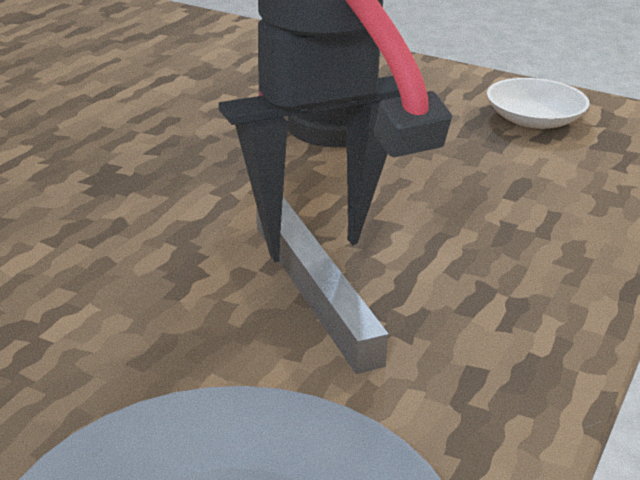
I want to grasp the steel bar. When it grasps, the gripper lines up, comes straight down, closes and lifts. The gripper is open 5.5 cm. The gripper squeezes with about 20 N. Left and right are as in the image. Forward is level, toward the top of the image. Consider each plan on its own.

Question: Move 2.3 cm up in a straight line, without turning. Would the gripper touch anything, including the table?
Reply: No.

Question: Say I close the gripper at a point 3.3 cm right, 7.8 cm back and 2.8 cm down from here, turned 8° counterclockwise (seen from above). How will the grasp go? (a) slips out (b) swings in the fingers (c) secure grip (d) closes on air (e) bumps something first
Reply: b
